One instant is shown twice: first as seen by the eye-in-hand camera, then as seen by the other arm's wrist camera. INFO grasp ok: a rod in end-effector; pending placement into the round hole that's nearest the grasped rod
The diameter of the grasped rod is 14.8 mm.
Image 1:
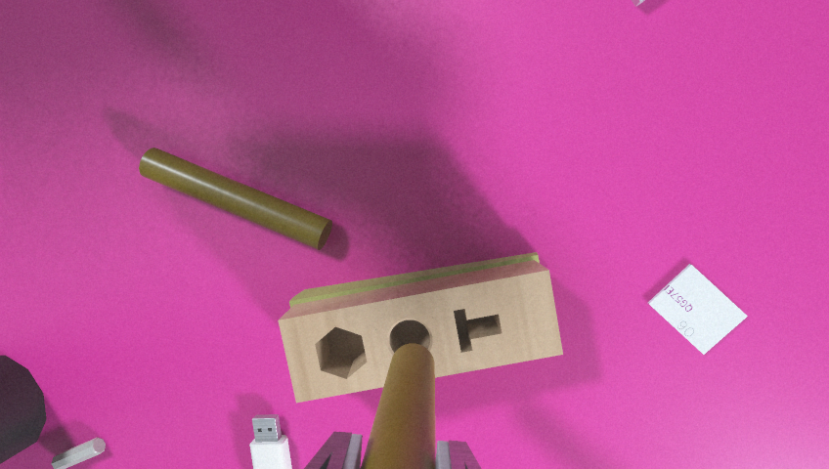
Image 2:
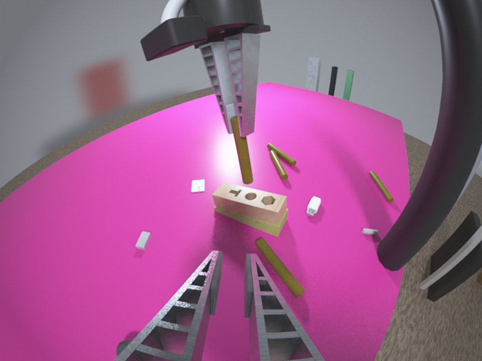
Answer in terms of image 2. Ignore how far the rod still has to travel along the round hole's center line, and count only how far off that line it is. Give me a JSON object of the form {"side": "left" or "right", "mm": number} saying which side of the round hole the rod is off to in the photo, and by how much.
{"side": "left", "mm": 1}
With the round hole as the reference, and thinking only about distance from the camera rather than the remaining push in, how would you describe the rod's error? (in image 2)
Further from the camera than the target
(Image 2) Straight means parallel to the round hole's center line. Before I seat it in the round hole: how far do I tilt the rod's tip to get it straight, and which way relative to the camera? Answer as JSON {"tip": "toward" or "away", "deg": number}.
{"tip": "toward", "deg": 4}
